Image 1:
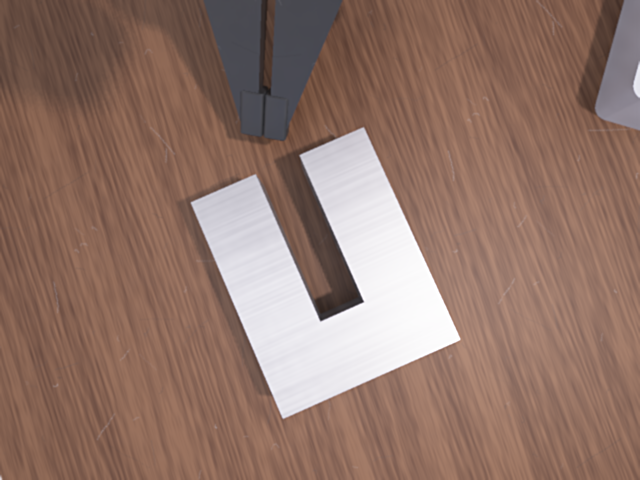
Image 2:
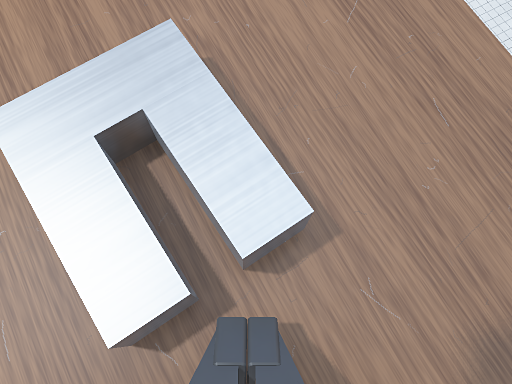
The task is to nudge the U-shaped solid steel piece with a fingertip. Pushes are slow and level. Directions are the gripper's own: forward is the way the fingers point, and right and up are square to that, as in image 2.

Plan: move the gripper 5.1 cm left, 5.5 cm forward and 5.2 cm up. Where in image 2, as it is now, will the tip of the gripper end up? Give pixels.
[113, 114]

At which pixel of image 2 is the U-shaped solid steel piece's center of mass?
[147, 168]

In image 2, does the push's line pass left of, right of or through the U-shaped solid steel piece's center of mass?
Through it

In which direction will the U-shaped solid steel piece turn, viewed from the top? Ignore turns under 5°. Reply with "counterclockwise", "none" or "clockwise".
none

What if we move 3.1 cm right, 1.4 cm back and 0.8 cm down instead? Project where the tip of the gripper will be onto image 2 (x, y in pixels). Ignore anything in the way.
[348, 381]

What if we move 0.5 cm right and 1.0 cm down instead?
[262, 349]

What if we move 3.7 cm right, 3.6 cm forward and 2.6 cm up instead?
[348, 203]
